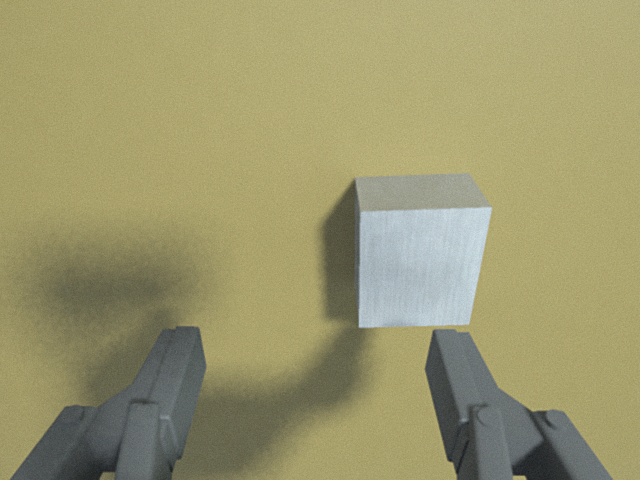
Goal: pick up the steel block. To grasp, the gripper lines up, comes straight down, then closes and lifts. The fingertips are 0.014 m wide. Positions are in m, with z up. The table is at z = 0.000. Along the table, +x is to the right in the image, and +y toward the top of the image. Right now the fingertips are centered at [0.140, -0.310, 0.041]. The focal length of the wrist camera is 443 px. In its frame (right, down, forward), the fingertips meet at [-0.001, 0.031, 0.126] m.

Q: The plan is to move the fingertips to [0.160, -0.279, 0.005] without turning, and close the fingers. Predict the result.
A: It's held firmly, and lifts cleanly.

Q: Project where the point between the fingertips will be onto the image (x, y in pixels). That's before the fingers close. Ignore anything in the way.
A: [380, 192]

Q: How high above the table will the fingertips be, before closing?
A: 0.005 m
